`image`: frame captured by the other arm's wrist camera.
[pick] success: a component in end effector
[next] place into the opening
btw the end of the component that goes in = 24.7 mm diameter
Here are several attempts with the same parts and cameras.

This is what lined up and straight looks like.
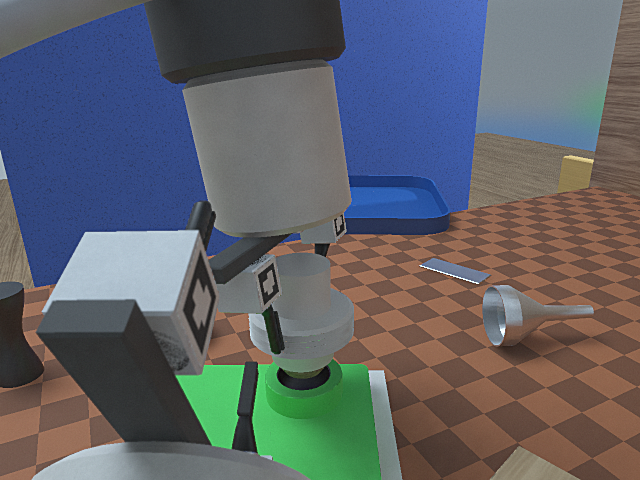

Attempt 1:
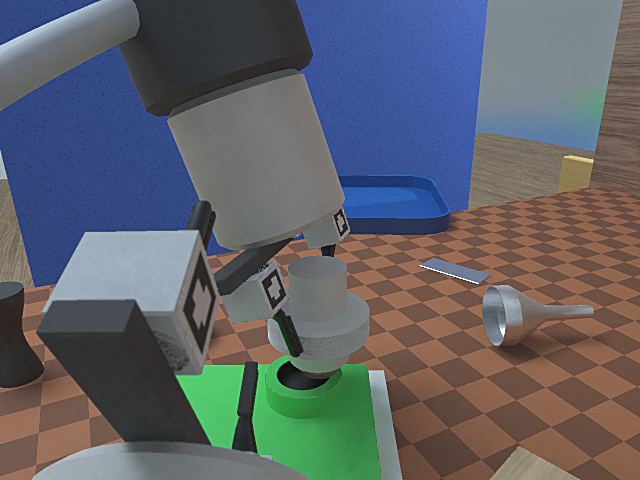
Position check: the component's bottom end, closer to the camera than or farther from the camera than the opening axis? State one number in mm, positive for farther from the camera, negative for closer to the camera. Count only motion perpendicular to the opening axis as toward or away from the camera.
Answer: 4

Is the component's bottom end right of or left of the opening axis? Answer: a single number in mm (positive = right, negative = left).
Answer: 8

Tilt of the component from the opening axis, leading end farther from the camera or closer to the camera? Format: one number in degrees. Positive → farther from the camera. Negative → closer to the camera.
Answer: 0

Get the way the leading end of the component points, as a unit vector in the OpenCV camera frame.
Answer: [0.01, 0.93, 0.36]

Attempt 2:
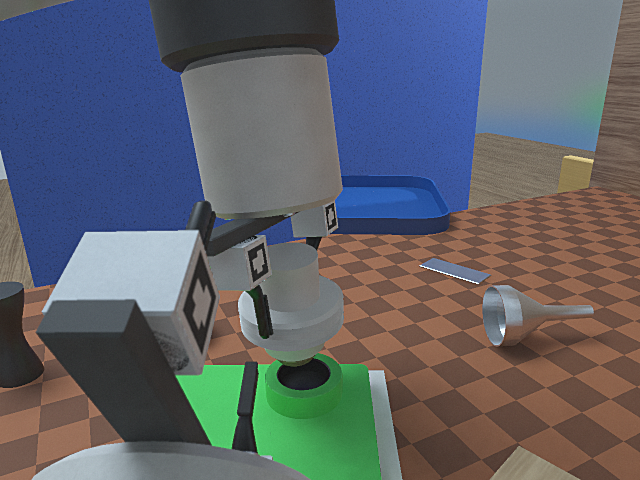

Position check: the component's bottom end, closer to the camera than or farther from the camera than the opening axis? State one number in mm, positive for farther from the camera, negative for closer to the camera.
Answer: 5

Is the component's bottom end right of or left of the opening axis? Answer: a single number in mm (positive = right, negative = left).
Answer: -4

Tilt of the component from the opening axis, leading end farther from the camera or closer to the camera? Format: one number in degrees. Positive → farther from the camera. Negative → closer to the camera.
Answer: 5

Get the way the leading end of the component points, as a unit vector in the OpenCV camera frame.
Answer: [0.03, 0.90, 0.44]

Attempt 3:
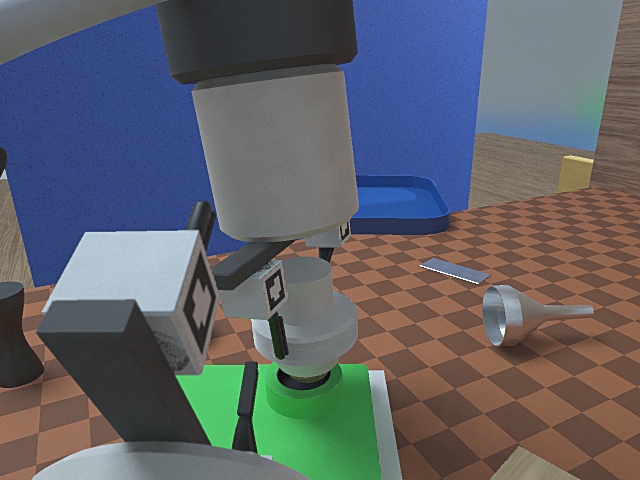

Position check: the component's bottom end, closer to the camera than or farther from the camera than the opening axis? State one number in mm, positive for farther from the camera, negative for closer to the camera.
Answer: -1

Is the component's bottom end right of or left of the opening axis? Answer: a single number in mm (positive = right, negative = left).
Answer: 3

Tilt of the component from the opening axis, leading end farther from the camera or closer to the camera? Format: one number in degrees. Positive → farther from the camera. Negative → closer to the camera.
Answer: 2

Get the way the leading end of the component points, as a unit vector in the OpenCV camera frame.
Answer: [0.05, 0.92, 0.39]

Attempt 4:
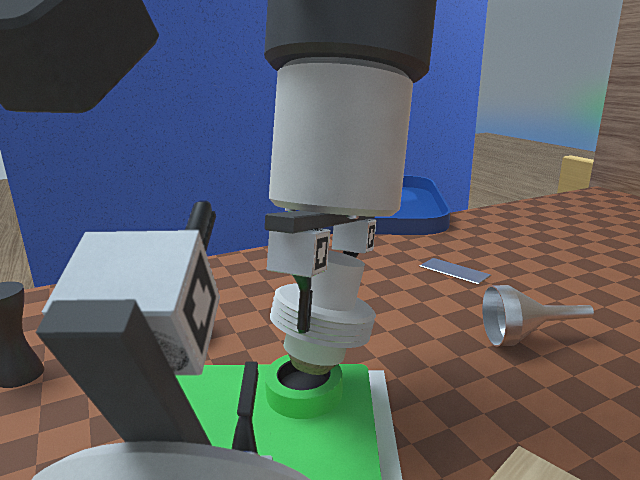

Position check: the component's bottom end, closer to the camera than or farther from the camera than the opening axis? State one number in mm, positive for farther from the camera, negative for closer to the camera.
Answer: -2

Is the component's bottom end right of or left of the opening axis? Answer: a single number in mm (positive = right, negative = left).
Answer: 3

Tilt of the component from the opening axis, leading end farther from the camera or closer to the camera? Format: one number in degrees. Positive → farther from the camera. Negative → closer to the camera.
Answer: -10

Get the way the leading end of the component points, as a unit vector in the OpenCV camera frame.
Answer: [-0.23, 0.96, 0.18]

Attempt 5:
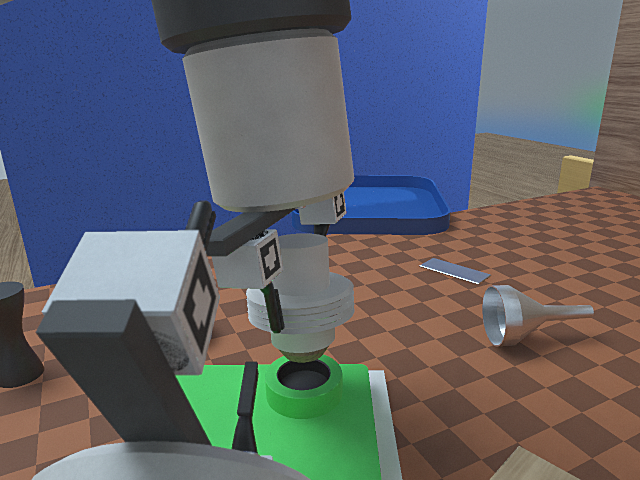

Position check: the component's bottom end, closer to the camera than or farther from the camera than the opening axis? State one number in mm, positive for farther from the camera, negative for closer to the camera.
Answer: -4

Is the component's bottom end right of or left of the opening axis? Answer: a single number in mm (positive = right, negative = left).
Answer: 1

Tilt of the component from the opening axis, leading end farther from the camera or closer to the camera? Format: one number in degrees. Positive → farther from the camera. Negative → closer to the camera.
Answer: -7

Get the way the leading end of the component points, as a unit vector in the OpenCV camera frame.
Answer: [0.04, 0.97, 0.25]

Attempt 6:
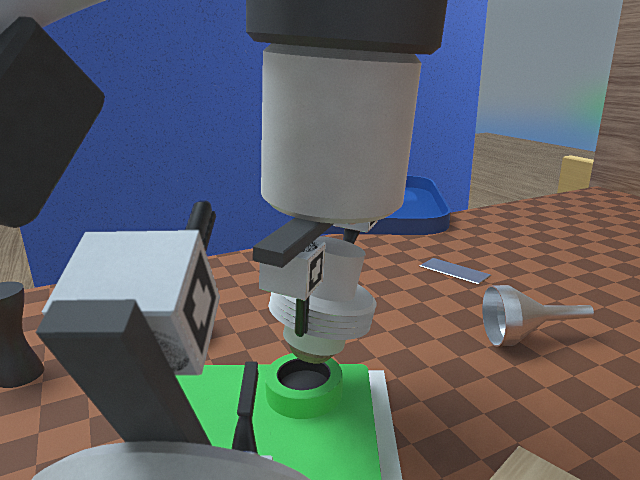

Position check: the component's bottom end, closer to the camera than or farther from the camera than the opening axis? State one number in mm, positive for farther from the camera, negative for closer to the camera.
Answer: -1

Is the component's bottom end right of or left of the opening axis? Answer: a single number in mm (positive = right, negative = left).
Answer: 4

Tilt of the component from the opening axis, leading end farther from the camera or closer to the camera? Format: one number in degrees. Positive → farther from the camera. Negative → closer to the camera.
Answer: -4

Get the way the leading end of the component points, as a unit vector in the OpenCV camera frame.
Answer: [-0.23, 0.94, 0.26]

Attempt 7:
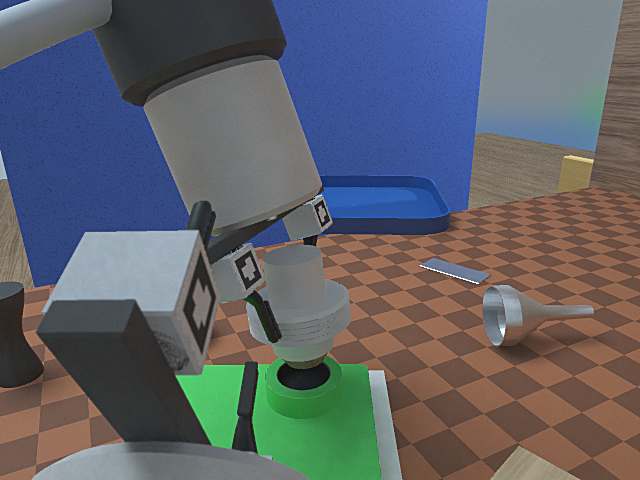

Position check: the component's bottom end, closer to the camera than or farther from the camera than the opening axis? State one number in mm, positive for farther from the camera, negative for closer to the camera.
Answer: 4

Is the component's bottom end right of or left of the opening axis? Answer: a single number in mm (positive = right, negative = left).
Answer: 1

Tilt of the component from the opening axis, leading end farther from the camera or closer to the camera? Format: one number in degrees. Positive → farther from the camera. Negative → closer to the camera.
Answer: -3

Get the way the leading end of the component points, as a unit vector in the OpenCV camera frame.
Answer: [0.10, 0.94, 0.31]
